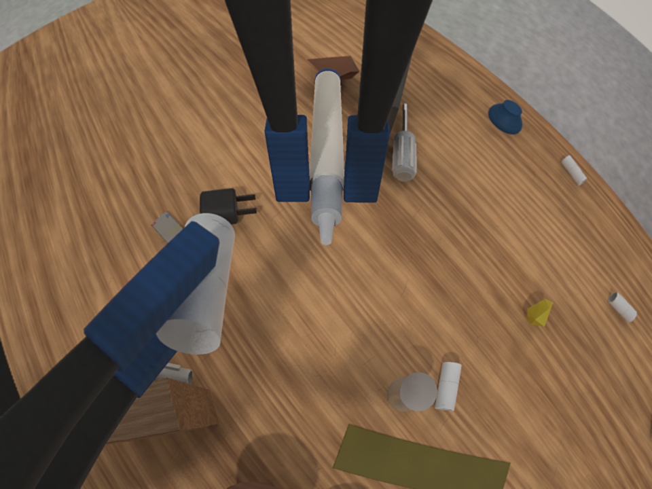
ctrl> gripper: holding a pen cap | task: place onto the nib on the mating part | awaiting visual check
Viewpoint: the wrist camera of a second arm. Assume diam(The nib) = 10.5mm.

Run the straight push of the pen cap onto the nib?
No. Tilt the pen cap's rear end 3° left and 10° away from the camera, pivoting on its leading end. Shift the pen cap 34 mm right and 4 mm away from the camera. Then guide it straight on.
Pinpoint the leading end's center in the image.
[209, 232]
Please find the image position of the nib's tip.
[326, 241]
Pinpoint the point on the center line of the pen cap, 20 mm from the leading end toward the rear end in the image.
[197, 288]
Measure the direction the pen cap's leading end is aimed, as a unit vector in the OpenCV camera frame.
[-0.07, -0.68, 0.73]
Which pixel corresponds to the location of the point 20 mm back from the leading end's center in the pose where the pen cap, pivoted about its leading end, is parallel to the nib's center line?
[195, 296]
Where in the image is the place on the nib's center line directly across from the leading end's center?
[326, 255]
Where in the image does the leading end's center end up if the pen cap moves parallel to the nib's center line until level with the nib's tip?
[213, 219]
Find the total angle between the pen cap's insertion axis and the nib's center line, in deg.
11°
